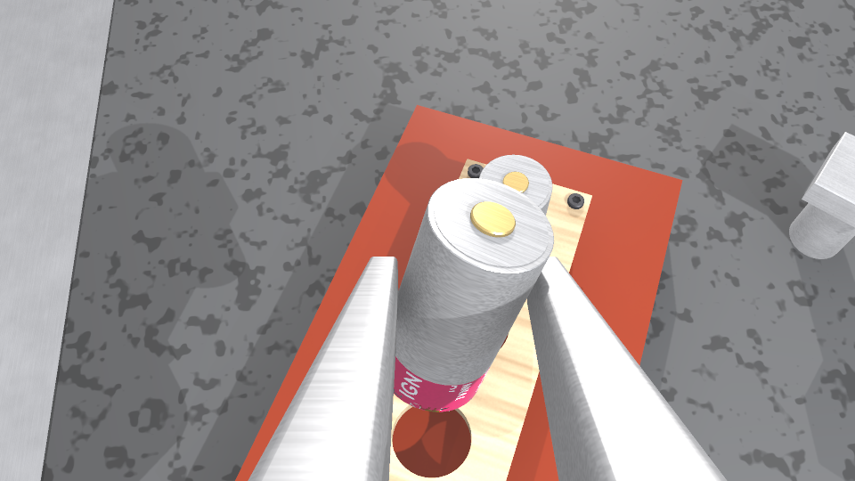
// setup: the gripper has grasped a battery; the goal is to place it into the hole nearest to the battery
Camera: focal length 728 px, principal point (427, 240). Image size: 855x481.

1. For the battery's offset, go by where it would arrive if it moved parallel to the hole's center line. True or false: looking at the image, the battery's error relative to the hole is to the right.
False
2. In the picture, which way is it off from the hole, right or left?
left
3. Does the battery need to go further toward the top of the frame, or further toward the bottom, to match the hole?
Further toward the top
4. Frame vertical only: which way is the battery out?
Toward the bottom
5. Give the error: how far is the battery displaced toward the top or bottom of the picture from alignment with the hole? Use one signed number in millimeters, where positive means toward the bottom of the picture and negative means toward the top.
+2 mm
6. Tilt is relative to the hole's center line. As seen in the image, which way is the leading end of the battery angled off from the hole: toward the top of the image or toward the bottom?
bottom
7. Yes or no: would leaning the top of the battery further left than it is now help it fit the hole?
yes
